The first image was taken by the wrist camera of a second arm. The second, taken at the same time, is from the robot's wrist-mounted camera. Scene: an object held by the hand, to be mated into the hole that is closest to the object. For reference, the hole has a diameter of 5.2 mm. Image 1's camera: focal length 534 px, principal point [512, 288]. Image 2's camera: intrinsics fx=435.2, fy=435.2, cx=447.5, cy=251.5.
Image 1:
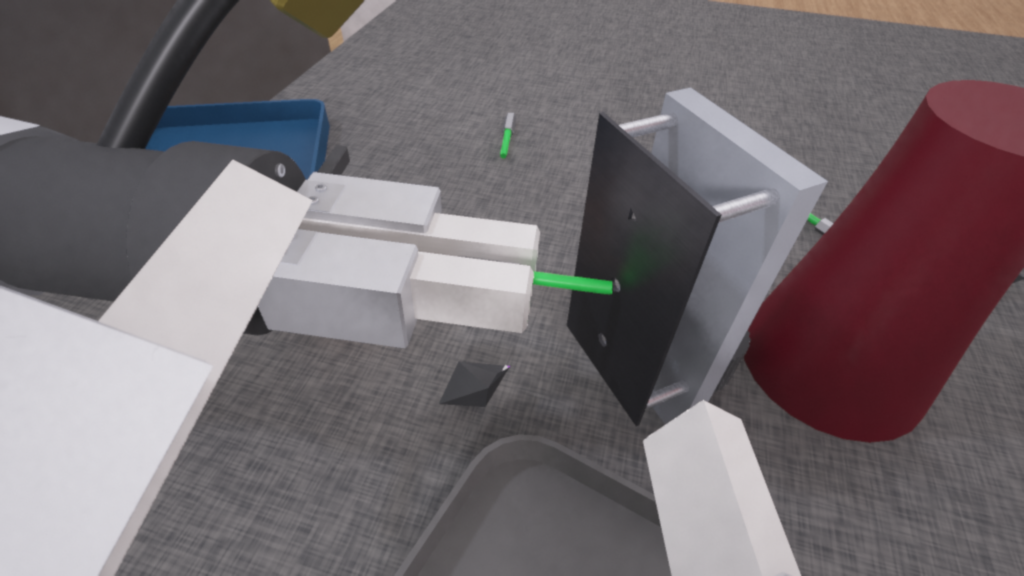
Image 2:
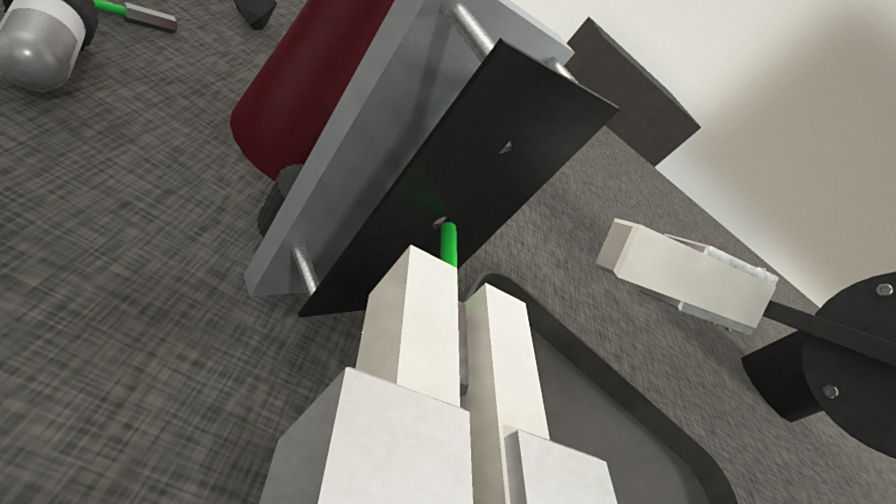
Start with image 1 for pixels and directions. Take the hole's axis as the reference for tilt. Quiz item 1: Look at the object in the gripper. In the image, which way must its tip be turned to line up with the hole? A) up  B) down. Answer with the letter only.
A
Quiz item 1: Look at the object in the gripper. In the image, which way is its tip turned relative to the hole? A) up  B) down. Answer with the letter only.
B
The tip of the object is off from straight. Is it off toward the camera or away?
toward
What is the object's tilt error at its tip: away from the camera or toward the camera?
The tip is off by 20.1° toward the camera.
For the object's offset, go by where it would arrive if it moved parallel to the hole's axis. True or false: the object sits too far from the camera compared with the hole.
False
